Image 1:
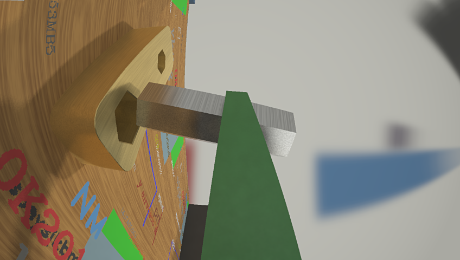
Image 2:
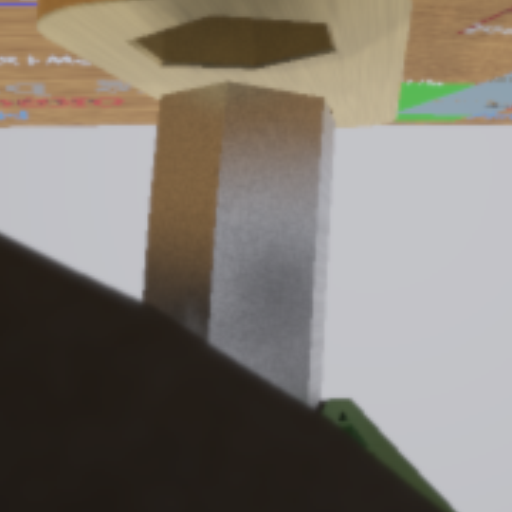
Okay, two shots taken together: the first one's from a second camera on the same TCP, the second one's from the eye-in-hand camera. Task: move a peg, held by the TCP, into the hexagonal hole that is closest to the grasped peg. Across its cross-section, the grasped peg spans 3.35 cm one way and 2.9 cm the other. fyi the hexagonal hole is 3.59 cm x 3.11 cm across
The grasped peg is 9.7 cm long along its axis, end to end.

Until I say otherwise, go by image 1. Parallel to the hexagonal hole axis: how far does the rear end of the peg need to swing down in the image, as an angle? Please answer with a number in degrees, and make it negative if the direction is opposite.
-9
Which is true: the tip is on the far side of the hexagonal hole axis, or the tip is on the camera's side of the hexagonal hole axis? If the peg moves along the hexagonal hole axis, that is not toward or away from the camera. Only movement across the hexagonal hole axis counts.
far side
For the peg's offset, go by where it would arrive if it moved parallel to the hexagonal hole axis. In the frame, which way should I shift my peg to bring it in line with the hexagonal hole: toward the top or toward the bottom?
bottom
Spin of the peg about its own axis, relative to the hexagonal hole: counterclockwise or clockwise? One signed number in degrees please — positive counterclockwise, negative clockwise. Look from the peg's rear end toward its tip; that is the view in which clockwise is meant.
3
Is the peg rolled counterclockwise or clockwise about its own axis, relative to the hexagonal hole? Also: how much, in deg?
3° counterclockwise
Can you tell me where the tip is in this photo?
(146, 106)
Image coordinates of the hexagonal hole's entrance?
(129, 118)
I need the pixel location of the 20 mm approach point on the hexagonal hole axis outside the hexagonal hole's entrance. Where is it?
(156, 119)
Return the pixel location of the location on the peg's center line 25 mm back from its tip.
(180, 113)
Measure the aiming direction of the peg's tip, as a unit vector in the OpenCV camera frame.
[-0.98, -0.21, -0.07]
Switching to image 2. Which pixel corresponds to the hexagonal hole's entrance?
(236, 46)
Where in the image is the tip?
(250, 109)
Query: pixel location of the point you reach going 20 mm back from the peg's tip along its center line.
(242, 219)
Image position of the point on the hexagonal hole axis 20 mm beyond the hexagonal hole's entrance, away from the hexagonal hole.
(240, 165)
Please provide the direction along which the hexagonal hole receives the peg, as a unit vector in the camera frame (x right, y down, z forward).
[-0.06, -1.00, 0.07]
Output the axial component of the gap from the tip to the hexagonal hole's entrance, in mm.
9
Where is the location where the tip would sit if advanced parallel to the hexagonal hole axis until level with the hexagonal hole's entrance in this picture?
(249, 62)
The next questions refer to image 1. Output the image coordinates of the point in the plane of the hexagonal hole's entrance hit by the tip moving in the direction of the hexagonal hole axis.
(135, 106)
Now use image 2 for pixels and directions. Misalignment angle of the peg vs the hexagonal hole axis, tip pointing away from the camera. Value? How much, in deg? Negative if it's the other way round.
5
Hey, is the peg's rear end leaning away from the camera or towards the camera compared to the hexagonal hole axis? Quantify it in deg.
5° towards
